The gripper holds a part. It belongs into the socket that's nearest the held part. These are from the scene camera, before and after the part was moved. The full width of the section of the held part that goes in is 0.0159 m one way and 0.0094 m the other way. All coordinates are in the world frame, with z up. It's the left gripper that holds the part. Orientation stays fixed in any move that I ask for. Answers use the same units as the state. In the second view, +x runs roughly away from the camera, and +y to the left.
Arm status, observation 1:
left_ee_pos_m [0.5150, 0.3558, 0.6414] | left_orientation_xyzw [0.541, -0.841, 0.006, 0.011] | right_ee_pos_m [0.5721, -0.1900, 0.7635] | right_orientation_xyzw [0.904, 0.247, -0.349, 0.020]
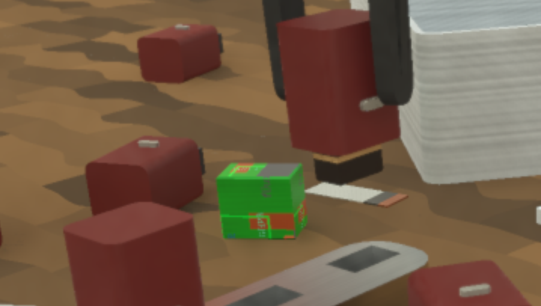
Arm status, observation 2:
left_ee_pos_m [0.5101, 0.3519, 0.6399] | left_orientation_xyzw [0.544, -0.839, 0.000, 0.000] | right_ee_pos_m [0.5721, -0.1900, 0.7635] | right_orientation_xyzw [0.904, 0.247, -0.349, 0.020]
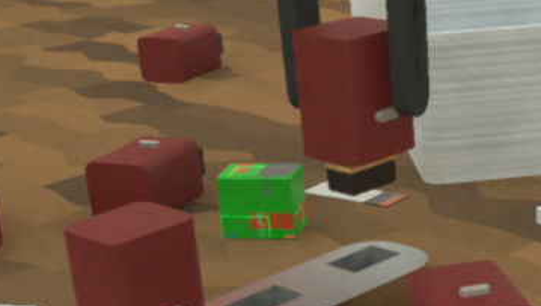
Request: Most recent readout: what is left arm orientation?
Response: [0.544, -0.839, 0.000, 0.000]
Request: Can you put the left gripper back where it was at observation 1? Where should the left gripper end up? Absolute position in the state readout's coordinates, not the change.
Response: [0.5150, 0.3558, 0.6414]
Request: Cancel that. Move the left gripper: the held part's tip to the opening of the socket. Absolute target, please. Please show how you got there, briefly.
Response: Now at [0.5101, 0.3519, 0.6399]
Move by [0.0045, 0.0016, -0.0222]
x: 0.5101 + 0.0045 = 0.5146
y: 0.3519 + 0.0016 = 0.3535
z: 0.6399 - 0.0222 = 0.6177
Answer: [0.5146, 0.3535, 0.6177]
